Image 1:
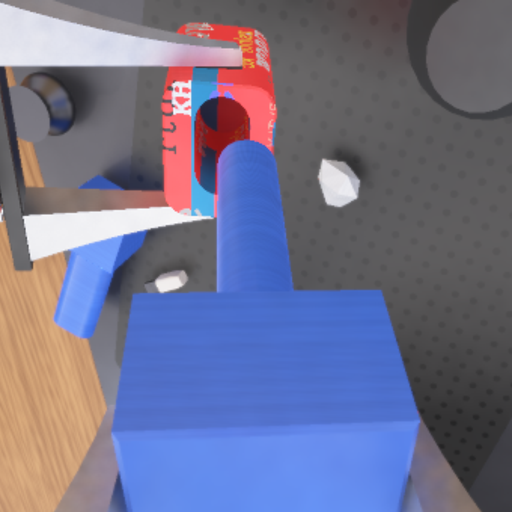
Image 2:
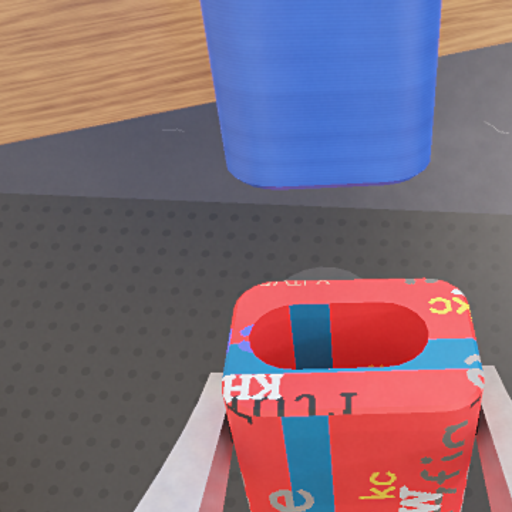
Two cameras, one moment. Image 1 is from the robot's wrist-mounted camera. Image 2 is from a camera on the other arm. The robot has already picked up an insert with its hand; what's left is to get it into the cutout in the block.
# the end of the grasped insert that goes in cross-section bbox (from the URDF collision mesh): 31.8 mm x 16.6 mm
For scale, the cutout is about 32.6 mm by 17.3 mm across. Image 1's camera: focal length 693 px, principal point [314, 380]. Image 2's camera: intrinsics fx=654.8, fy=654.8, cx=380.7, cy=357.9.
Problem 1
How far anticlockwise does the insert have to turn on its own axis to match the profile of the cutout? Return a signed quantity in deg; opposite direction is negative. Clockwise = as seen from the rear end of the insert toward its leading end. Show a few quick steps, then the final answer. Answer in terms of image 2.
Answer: Across its leading end, its midline runs from [236, 168] to [420, 160]
Matched to the cutout, that would run from [236, 165] to [421, 163]
So it's rolled about 4° anticlockwise
Final answer: -4
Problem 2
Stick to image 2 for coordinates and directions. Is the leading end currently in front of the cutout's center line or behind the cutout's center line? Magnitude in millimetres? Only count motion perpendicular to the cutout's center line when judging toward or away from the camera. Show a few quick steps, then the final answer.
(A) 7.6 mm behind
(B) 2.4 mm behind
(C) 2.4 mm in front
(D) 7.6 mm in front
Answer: Image 2: leading end at [329, 164], cutout at [339, 334]
Image 1: leading end at [247, 191], cutout at [221, 148]
Let g be the gap along the axis, d the offset away from image 2's camera, and s the offset to the right in image 2
s ≈ -0.3 mm
In image 2 it looks 26.8 mm out along the axis: 0.73 g + 0.68 d = 26.8
In image 1 it looks 7.6 mm across the axis (right is positive): 1.0 d + 0.02 s = 7.6
Solving: g = 29.6 mm, d = 7.6 mm
Final answer: A
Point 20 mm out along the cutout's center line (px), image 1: [221, 176]
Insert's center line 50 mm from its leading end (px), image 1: [253, 291]
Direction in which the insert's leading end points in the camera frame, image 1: [-0.10, -0.67, 0.74]
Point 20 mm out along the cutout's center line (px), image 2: [335, 242]
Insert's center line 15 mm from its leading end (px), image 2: [325, 67]
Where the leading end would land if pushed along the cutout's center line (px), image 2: [336, 306]
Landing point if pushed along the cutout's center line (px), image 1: [245, 148]
